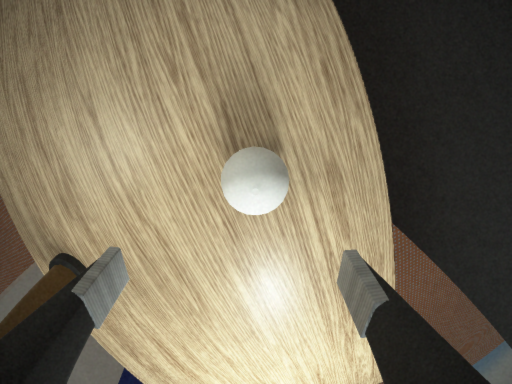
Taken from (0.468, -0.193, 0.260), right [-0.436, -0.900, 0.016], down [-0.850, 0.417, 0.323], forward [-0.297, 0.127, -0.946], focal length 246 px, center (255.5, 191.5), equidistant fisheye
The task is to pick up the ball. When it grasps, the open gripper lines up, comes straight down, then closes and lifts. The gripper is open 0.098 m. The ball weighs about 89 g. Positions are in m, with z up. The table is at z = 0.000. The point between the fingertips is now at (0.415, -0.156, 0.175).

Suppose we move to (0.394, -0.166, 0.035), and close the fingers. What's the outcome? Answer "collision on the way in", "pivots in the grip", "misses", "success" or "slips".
success

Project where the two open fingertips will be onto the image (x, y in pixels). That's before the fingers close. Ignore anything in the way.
(209, 193) and (309, 193)

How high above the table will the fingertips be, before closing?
0.035 m

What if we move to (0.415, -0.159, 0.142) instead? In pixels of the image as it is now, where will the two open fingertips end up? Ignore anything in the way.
(153, 229) and (326, 230)

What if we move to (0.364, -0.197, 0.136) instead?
(252, 266) and (392, 258)

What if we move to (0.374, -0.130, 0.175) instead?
(140, 328) and (312, 335)

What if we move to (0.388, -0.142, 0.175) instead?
(139, 308) and (327, 313)

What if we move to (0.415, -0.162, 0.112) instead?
(172, 207) and (317, 207)

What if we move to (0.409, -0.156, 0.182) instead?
(126, 281) and (347, 284)

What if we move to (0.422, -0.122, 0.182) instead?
(72, 277) and (265, 295)

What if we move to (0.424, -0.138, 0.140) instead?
(121, 227) and (286, 230)
